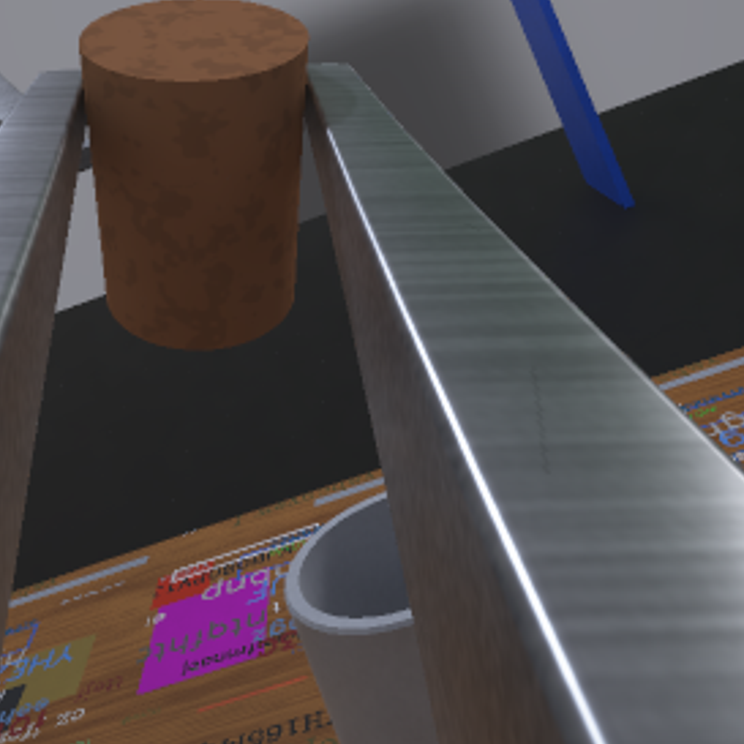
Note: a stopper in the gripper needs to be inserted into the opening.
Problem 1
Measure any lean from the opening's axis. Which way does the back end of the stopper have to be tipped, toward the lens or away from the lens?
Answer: Away from the lens
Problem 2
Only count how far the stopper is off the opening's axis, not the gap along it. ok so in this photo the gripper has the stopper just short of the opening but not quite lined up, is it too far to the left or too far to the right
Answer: too far to the left
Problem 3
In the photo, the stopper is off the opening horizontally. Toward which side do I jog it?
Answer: The right side
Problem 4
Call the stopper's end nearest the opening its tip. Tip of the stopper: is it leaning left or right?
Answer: Left.
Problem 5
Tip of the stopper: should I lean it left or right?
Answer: Right.
